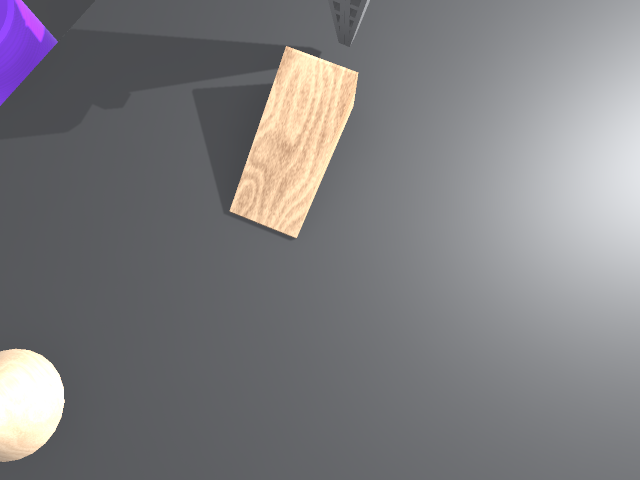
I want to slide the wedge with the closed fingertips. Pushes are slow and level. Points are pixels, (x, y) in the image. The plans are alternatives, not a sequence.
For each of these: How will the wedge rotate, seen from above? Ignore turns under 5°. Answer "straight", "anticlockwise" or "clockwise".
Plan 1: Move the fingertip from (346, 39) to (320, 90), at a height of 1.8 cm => straight
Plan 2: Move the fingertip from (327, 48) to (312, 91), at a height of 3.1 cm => straight
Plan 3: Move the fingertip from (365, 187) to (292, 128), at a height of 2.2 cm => clockwise
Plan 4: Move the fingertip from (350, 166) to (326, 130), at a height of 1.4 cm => anticlockwise
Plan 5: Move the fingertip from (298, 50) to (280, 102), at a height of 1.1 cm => anticlockwise
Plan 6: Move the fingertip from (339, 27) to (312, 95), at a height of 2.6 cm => straight
